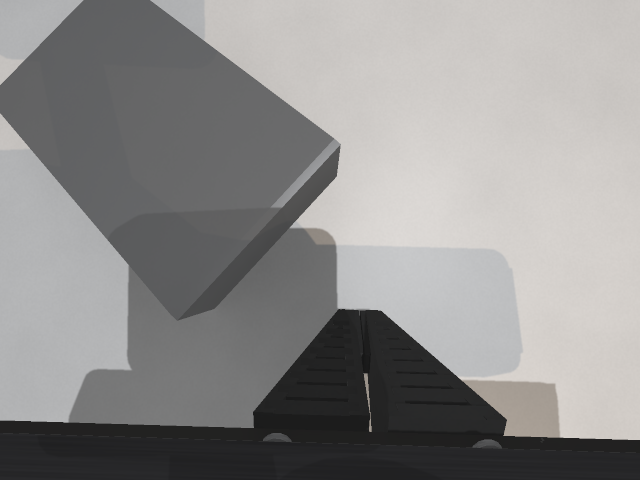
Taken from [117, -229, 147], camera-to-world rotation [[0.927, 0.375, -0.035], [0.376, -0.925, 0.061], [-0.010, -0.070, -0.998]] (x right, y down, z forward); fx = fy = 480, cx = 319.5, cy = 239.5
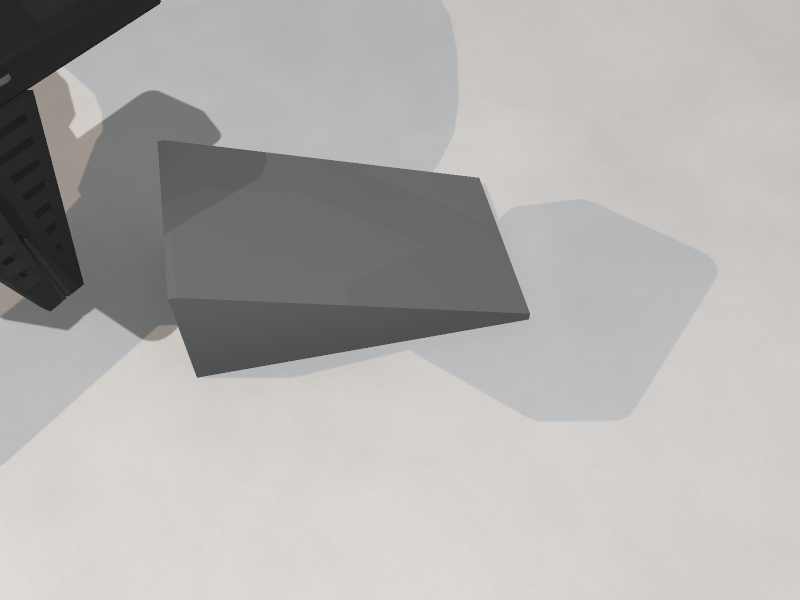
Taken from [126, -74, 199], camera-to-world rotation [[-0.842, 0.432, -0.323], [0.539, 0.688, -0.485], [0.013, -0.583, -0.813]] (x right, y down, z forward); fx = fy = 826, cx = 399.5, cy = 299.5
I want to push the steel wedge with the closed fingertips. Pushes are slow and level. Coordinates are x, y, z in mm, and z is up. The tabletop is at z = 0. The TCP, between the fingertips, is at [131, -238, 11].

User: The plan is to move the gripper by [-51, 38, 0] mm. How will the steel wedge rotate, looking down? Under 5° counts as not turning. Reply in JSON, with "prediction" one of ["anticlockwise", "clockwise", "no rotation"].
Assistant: {"prediction": "anticlockwise"}
